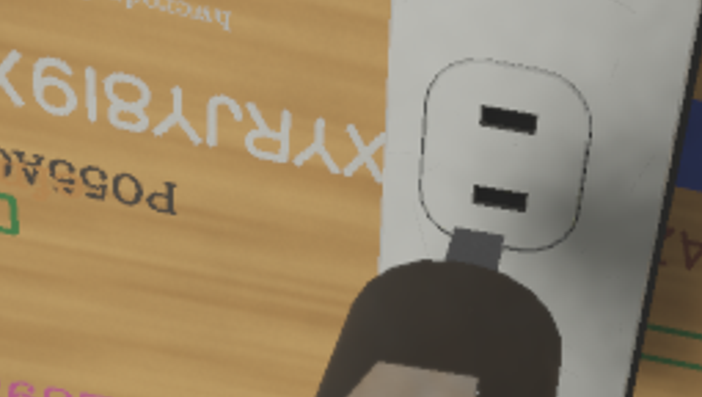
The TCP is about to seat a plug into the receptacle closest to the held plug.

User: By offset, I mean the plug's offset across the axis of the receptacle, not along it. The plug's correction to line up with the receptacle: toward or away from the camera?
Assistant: Toward
